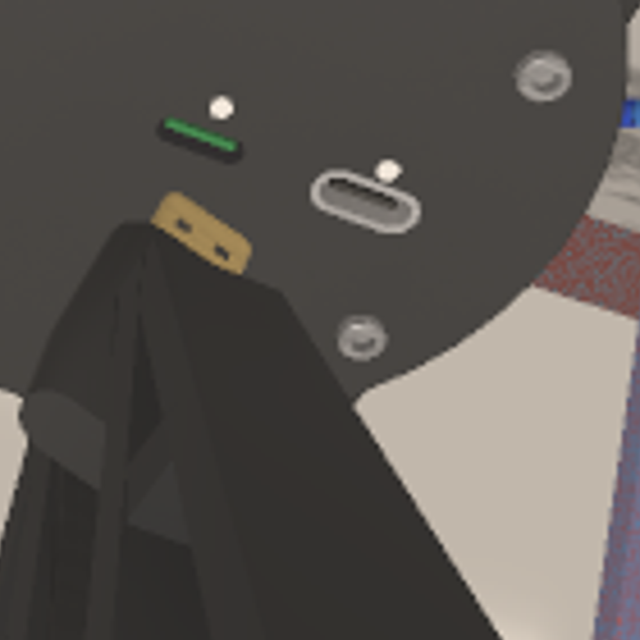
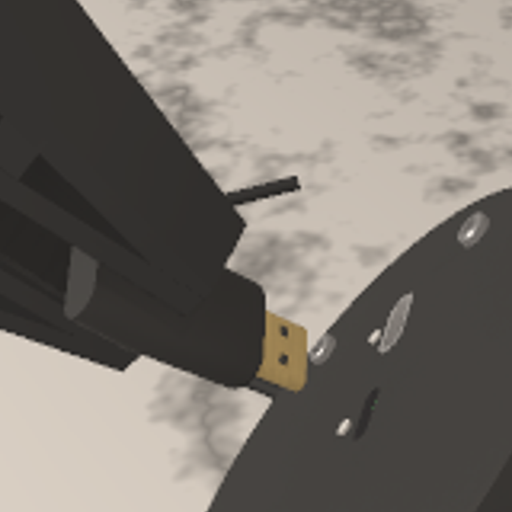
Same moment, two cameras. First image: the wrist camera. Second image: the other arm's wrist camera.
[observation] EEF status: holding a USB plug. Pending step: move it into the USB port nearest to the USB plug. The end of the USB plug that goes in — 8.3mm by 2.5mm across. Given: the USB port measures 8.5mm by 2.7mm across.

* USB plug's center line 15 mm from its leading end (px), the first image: (146,345)

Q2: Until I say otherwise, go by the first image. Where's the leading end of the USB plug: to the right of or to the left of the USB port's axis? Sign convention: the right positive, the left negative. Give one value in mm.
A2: 0.1
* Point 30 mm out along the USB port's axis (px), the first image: (218,413)
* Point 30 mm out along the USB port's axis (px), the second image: (138,254)

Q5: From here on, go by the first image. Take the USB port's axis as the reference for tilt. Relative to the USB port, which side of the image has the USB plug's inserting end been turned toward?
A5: Right

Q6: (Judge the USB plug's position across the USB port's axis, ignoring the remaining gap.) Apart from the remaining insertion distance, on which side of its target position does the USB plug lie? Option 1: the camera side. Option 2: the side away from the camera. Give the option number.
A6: 2

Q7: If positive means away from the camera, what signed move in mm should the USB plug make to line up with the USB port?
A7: -0.8 mm
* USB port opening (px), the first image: (201,141)
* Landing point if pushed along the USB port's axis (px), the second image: (370,408)
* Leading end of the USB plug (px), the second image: (301,359)

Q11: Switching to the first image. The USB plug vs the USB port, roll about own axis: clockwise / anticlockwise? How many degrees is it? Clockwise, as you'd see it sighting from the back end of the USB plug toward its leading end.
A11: 3 deg clockwise
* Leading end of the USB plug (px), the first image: (207,224)
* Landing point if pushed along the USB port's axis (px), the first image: (202,148)
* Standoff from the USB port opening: 10.0 mm
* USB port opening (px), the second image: (366,413)

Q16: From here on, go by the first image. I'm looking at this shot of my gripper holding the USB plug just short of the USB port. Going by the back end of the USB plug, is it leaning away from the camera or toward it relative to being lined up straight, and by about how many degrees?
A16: Toward the camera, 5°
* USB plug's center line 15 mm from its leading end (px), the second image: (182,308)
